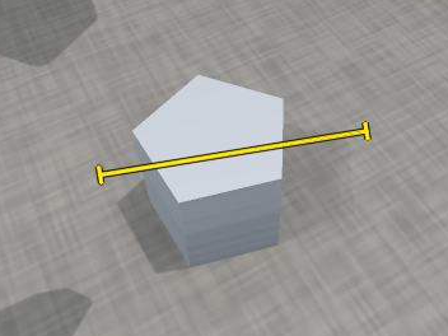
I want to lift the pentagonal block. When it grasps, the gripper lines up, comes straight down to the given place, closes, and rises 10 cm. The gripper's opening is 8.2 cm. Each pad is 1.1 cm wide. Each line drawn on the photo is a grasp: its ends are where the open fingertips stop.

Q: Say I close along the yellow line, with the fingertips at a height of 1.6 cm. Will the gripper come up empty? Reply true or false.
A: false
